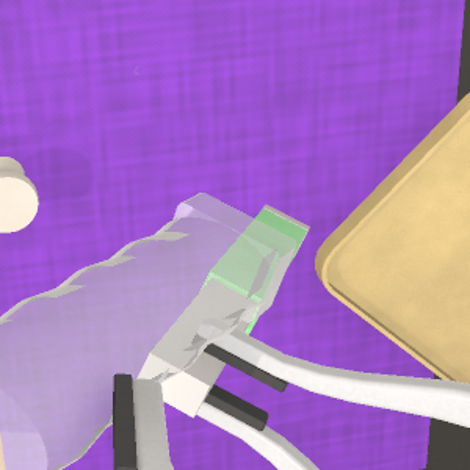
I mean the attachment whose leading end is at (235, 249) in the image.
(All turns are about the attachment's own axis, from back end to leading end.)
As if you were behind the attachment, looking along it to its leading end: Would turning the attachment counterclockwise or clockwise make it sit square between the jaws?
counterclockwise

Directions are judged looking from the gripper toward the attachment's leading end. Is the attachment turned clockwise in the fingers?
yes

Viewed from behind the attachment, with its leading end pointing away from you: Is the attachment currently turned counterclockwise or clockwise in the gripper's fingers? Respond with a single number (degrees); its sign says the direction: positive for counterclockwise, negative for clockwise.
-17.1

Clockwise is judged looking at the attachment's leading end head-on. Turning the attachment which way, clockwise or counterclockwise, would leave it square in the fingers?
clockwise
